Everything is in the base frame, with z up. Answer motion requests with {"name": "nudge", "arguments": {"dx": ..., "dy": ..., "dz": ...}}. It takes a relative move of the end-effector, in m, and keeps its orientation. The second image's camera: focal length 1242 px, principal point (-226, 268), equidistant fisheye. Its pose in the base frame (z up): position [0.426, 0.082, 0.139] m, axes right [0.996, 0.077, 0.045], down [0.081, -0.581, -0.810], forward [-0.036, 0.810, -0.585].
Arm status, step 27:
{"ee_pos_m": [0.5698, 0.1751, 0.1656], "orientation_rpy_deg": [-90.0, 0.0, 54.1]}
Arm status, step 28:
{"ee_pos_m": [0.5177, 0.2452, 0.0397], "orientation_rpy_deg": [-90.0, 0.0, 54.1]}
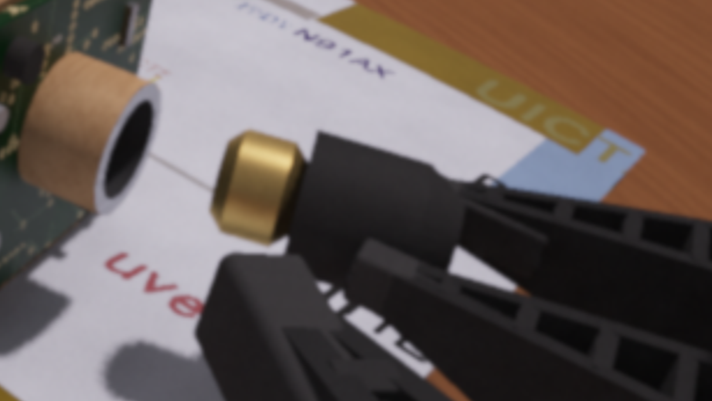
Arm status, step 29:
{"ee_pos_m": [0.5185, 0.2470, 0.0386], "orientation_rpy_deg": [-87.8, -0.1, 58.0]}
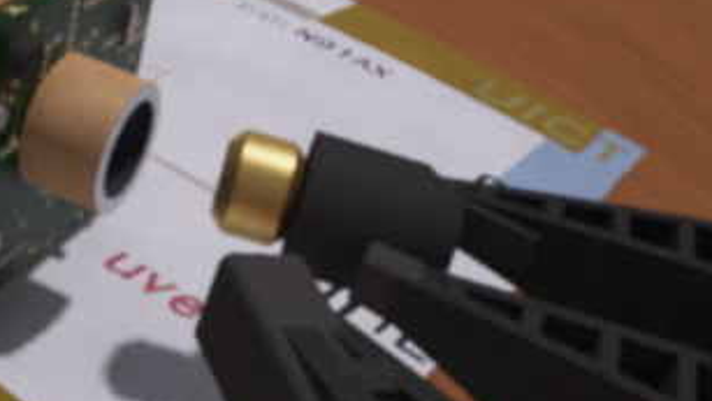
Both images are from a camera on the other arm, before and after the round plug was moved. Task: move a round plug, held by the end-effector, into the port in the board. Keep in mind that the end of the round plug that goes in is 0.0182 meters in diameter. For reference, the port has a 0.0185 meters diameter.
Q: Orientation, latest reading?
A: [-87.8, -0.1, 58.0]
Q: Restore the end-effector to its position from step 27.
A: {"name": "nudge", "arguments": {"dx": 0.0513, "dy": -0.0719, "dz": 0.1270}}
